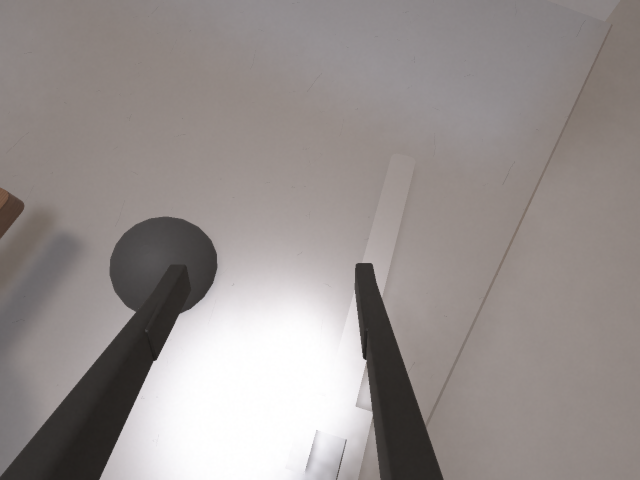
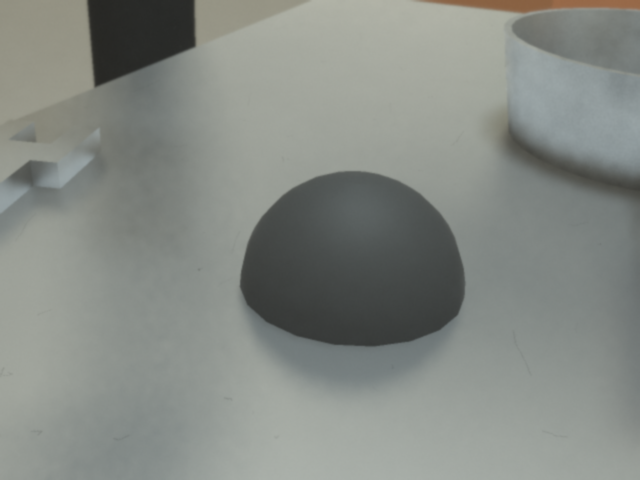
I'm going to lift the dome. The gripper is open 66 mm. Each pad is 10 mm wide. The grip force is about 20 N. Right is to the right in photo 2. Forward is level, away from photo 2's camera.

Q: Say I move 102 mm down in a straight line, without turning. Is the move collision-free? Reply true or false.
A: false
